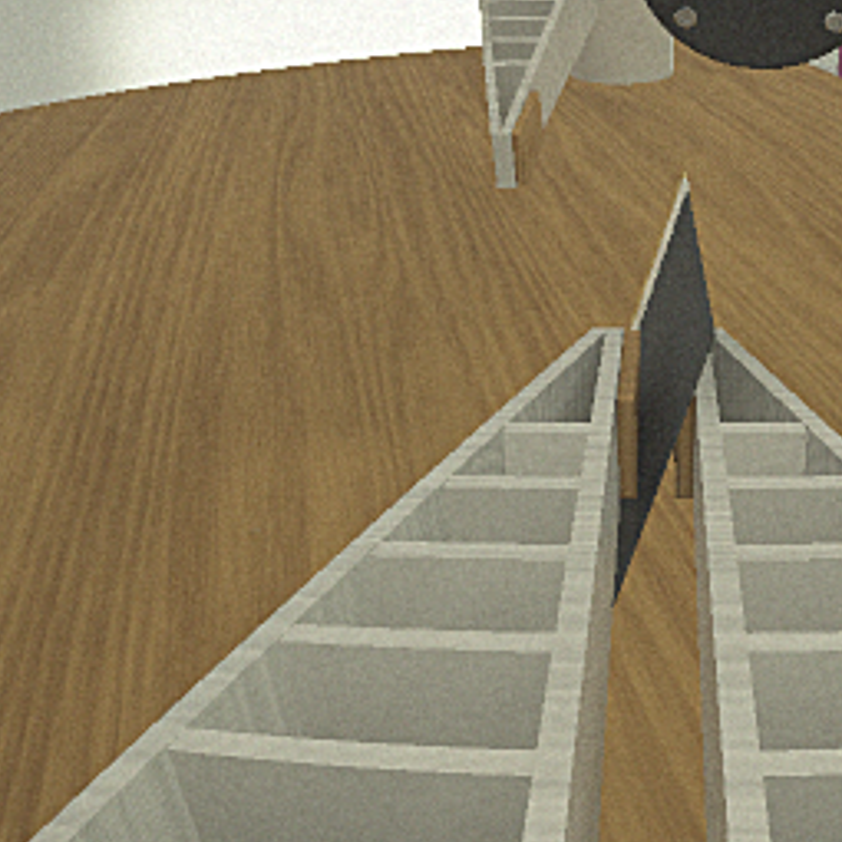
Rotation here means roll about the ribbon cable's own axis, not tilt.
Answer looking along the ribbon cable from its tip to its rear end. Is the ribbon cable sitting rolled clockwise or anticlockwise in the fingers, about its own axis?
Anticlockwise
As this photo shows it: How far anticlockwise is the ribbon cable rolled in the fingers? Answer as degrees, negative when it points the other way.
-18.4
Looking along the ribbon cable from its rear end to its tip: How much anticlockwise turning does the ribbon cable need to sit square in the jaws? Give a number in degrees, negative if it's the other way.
+18.4
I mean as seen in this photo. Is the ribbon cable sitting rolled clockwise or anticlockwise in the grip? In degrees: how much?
Clockwise, 18.4°
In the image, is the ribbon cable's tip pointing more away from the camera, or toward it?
Away
